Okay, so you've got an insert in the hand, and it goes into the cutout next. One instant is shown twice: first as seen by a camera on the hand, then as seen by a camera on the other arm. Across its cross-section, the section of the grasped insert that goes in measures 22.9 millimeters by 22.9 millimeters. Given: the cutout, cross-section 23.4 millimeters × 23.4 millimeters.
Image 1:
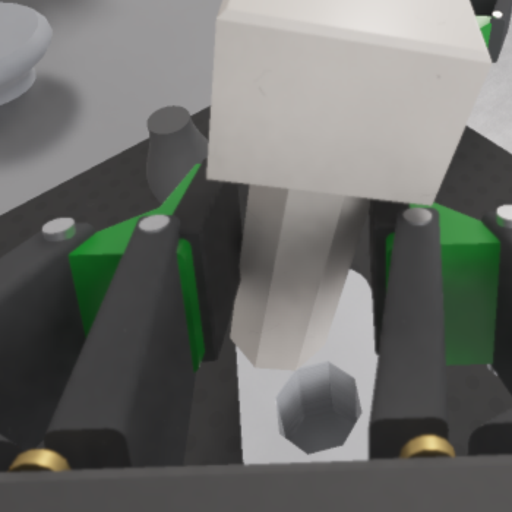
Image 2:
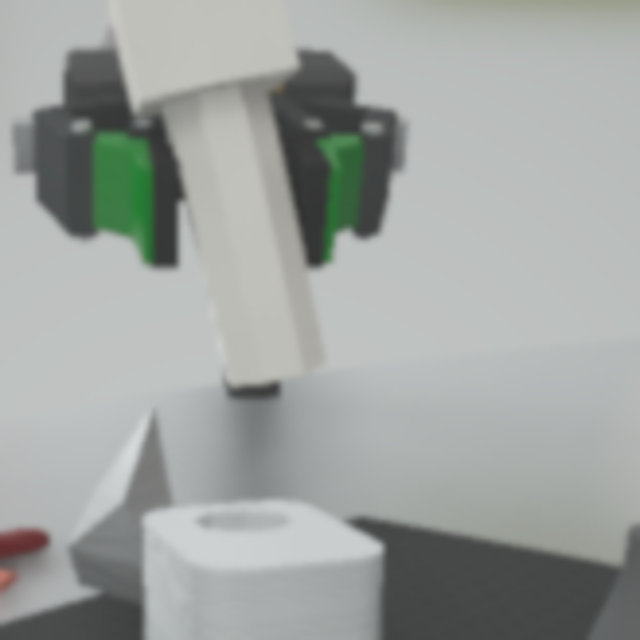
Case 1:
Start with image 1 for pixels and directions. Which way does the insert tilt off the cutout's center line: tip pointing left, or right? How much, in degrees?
13 deg left
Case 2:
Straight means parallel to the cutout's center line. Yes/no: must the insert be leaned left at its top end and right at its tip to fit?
yes
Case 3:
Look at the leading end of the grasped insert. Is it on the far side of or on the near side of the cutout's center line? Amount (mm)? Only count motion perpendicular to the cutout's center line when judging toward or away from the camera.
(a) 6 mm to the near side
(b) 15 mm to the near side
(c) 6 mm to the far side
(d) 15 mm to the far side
c
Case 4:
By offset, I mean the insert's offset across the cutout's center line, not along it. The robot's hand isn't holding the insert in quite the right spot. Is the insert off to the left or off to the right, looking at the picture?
It's off to the left.
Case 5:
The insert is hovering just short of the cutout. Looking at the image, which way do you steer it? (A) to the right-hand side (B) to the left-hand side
A
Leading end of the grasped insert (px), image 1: (279, 323)
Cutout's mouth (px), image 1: (318, 404)
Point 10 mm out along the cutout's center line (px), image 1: (316, 389)
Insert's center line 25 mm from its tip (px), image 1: (293, 263)
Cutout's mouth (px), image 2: (243, 520)
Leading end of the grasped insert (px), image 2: (276, 371)
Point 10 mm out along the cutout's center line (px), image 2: (242, 480)
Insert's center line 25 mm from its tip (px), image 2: (253, 269)
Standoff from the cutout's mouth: 37 mm
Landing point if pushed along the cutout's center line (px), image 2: (276, 523)
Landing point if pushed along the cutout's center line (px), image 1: (293, 388)
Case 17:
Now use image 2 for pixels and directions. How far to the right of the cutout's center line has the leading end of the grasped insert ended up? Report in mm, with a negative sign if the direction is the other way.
8
